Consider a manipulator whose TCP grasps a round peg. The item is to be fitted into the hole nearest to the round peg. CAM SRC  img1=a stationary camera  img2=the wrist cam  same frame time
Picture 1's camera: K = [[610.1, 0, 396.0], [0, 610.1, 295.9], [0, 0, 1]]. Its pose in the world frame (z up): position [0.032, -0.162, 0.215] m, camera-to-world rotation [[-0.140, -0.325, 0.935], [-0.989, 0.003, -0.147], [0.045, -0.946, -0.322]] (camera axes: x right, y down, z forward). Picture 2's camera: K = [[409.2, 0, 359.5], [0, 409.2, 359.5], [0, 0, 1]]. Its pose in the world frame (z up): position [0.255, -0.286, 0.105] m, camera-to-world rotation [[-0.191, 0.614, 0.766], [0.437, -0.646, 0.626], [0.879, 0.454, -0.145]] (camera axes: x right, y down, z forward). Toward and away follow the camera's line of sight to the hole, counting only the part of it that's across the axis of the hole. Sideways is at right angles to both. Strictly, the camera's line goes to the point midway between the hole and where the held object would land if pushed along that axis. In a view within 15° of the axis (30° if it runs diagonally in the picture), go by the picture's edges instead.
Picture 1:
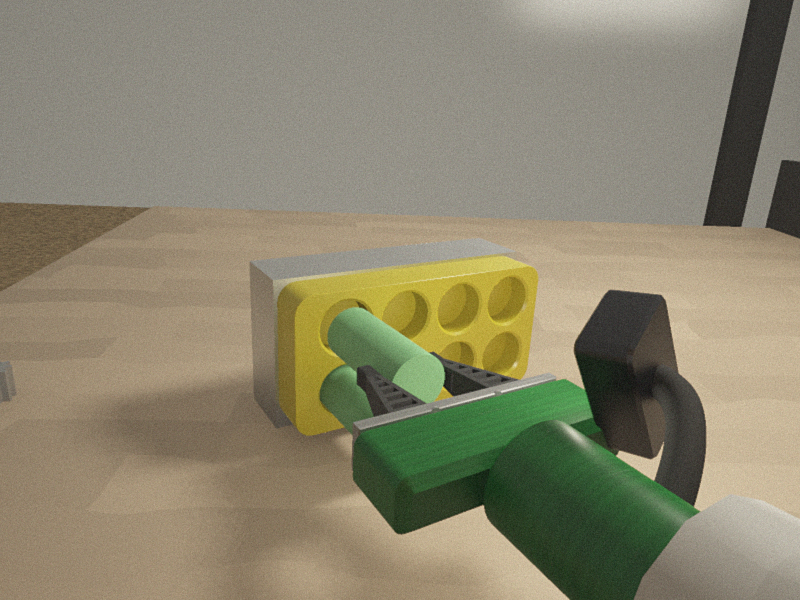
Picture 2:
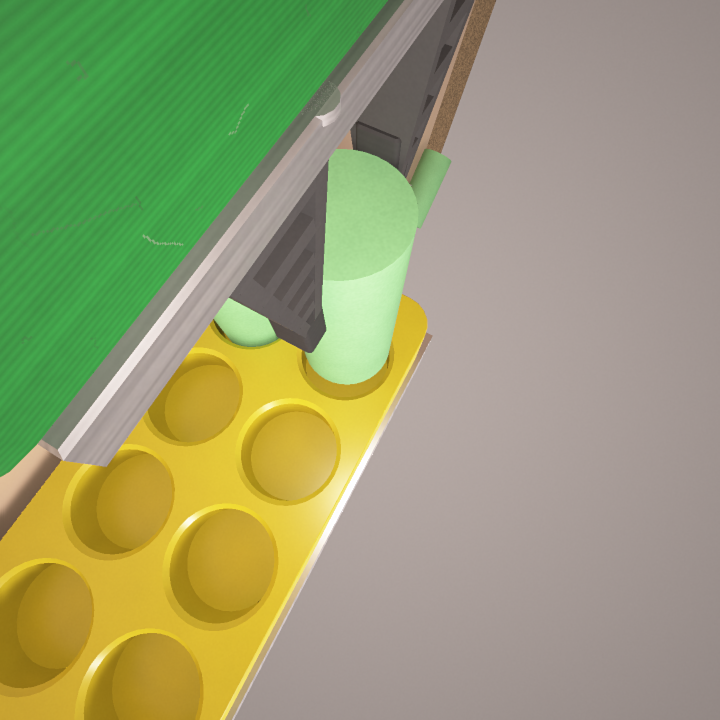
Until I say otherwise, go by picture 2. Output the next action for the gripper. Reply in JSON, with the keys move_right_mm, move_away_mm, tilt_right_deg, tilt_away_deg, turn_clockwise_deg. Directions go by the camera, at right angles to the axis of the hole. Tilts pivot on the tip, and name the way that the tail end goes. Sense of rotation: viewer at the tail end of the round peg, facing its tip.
{"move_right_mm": -0.8, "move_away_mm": -0.7, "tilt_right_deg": 0, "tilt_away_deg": 0, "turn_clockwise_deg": 0}
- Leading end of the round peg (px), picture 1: (351, 332)
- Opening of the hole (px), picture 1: (347, 328)
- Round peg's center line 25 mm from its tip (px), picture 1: (371, 348)
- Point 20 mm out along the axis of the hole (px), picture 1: (362, 339)
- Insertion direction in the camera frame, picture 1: [-0.51, -0.30, 0.81]
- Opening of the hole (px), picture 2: (345, 352)
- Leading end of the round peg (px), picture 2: (347, 343)
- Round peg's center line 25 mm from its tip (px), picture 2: (345, 314)
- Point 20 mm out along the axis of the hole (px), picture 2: (344, 333)
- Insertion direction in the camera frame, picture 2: [-0.01, 0.32, 0.95]
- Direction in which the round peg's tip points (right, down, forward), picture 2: [-0.01, 0.32, 0.95]
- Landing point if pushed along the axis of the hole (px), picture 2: (347, 350)
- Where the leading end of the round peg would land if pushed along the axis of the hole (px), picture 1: (345, 327)
